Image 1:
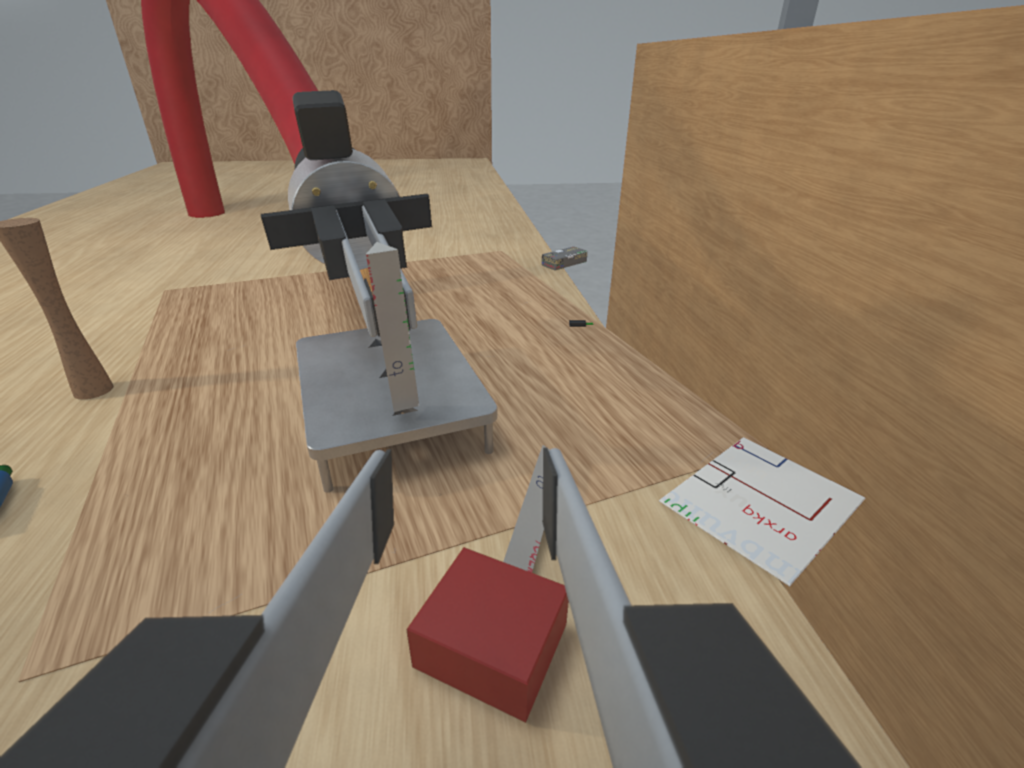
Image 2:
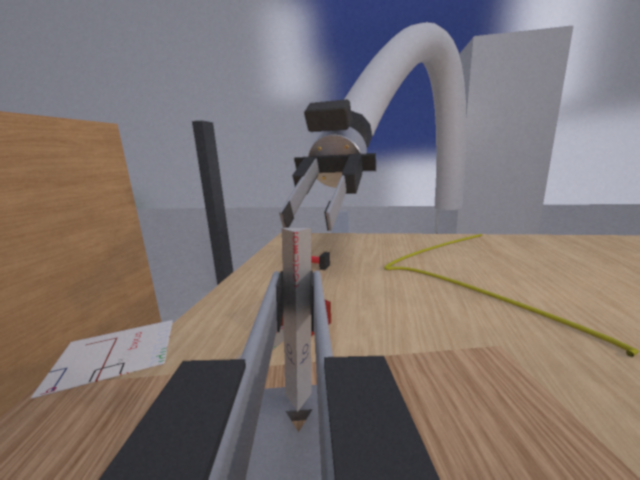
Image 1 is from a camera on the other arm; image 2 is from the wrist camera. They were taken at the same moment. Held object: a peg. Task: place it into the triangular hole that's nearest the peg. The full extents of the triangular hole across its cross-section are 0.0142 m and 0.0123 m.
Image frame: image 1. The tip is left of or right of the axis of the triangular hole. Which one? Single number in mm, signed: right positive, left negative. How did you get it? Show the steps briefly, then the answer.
Tip at (405, 404), triangular hole at (404, 409)
Gap along the axis ≈ 5.9 mm
Pushed straight in, it lands at (406, 413)
Its miss has a component of 1.7 px right
Scale that way ≈ 1.91 px/mm
Offset = 1.7 / 1.91 = 0.9 mm
Answer: 0.9

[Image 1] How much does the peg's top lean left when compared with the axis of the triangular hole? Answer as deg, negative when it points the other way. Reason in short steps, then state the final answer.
Tip at (405, 404)
50 mm back along its center line: (391, 322)
If it were straight, that would be at (395, 316)
The difference has a component of 3.9 px left
At about 2.16 px/mm, that's 3.9 / 2.16 = 1.8 mm
Its top leans asin(1.8 / 50) = 2° that way, so its tip points right
Answer: 2

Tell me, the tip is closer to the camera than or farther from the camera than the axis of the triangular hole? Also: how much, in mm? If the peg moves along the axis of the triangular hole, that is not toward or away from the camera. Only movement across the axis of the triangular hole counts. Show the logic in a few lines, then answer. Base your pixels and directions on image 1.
Image 1: tip at (405, 404), triangular hole at (404, 409)
Image 2: tip at (298, 399), triangular hole at (298, 417)
Let g be the gap along the axis, d the offset away from image 1's camera, and s the offset to the right in image 1
s ≈ 0.9 mm
In image 1 it looks 2.4 mm out along the axis: 0.84 g + 0.55 d = 2.4
In image 2 it looks 7.4 mm out along the axis: 0.67 g - 0.72 d + 0.18 s = 7.4
Solving: g = 5.9 mm, d = -4.6 mm
Answer: Closer, 4.6 mm

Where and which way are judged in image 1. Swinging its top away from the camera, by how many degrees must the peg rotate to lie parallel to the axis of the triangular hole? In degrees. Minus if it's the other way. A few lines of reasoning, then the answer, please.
If it were straight, the peg would be seen about 57° from end-on
It's seen about 51° from end-on
Its top leans 57 - 51 = 6° closer to the camera, so its tip points farther from the camera
Answer: 6

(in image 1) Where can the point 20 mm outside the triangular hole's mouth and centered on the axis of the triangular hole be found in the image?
(400, 377)

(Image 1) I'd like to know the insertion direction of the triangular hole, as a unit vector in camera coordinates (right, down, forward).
[-0.01, 0.86, 0.51]

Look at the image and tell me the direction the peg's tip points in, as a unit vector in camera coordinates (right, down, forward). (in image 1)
[0.00, 0.80, 0.61]

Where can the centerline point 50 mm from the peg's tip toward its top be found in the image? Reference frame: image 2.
(296, 305)

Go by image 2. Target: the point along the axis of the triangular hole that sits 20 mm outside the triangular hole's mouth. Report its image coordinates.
(296, 383)

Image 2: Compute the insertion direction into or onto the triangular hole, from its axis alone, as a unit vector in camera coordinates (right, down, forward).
[0.04, 0.96, 0.27]

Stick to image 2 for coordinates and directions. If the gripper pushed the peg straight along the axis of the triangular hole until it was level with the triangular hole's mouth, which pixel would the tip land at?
(298, 409)
